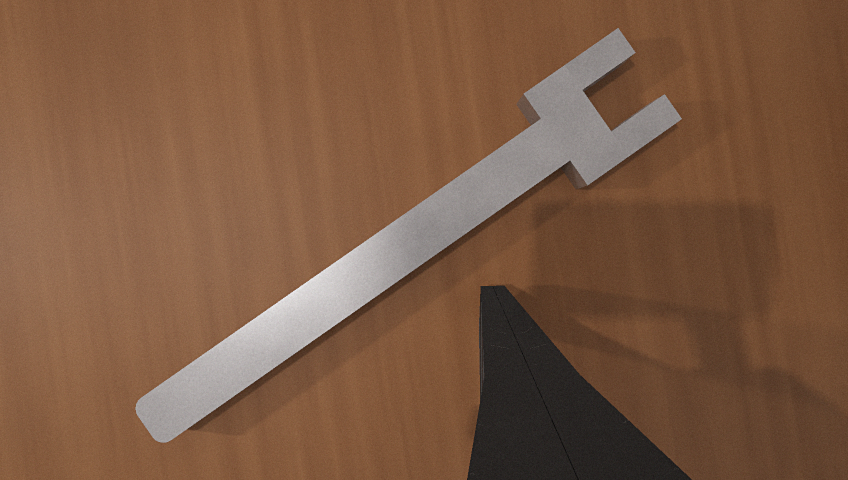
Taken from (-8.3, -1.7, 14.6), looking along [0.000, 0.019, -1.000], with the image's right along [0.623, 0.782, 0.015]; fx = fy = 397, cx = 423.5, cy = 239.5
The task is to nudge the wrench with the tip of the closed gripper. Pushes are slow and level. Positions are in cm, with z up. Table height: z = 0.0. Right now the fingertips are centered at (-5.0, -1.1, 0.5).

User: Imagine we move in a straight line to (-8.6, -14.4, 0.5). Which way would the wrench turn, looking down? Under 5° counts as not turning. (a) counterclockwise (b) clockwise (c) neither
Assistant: c

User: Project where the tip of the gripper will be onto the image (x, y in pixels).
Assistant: (128, 462)
